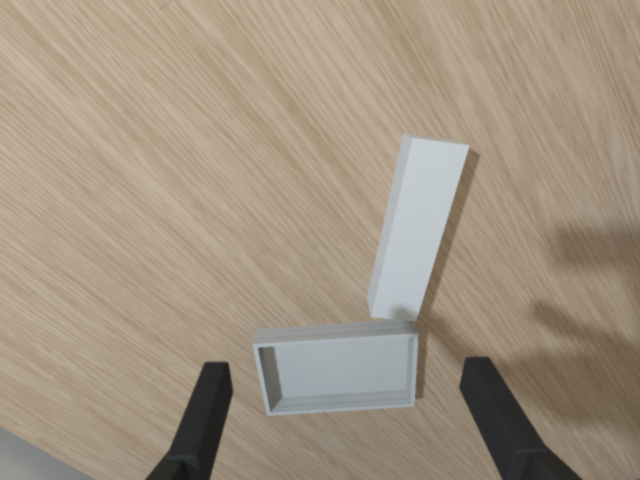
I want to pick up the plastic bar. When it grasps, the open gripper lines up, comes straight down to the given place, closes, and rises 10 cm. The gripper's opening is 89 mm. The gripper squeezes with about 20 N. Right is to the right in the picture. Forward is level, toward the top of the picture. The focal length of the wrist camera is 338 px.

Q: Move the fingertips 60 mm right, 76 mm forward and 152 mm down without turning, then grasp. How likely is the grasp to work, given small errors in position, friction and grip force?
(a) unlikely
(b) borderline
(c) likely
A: a

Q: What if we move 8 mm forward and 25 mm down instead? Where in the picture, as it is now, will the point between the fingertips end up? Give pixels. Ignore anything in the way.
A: (342, 318)

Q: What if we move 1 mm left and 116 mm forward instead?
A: (355, 21)
